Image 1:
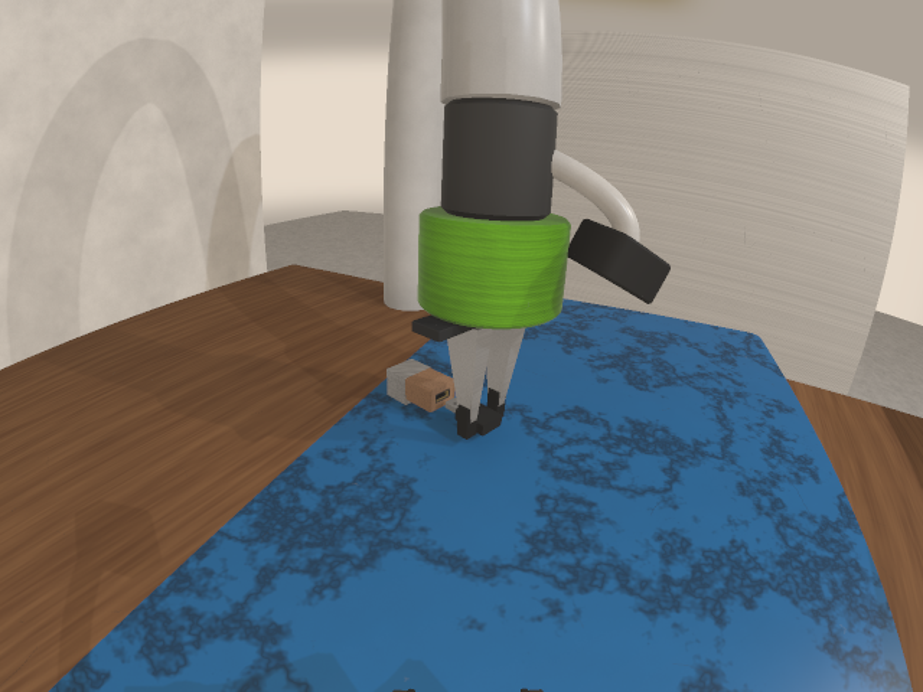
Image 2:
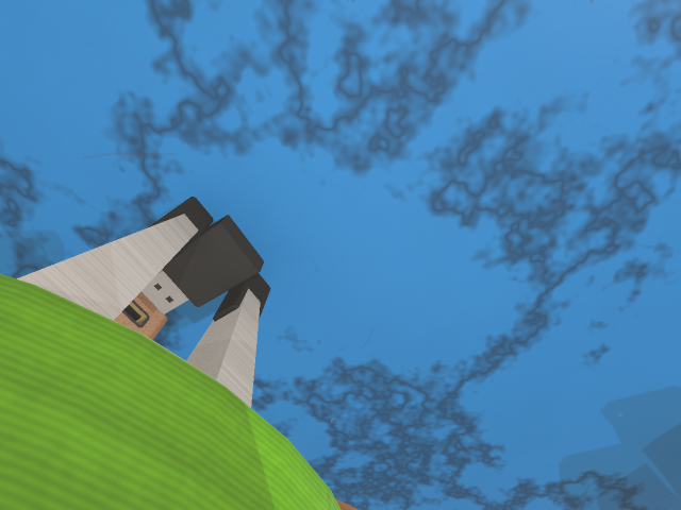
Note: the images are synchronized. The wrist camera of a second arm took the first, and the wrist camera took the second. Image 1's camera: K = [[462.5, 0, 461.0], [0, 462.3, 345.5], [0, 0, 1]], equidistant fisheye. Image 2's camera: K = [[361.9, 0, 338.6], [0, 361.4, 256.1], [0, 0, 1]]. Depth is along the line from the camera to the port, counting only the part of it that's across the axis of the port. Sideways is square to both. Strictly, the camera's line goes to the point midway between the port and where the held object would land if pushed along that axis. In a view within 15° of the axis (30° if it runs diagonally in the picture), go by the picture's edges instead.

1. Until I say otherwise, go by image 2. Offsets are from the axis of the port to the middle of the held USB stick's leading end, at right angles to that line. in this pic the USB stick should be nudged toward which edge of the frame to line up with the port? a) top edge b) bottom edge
a
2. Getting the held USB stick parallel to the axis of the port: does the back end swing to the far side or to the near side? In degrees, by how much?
3° to the near side
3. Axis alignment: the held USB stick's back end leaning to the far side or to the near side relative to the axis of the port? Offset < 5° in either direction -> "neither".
neither
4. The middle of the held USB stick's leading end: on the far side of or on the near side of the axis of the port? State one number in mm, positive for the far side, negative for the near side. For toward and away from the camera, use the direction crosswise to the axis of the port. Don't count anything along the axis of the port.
0
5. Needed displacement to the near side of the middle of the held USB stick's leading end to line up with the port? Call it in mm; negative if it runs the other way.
0
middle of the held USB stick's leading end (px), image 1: [451, 401]
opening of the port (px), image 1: [442, 395]
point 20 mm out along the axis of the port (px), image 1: [464, 406]
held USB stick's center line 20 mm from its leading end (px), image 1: [473, 414]
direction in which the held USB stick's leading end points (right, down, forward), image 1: [-0.72, -0.35, 0.60]
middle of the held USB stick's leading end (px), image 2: [153, 297]
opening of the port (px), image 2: [129, 307]
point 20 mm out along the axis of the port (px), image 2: [174, 279]
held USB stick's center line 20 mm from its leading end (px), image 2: [202, 268]
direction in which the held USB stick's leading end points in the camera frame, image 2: [-0.86, 0.48, 0.20]
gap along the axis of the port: 9 mm
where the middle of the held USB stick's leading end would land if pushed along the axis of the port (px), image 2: [132, 310]
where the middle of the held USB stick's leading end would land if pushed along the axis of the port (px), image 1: [441, 396]
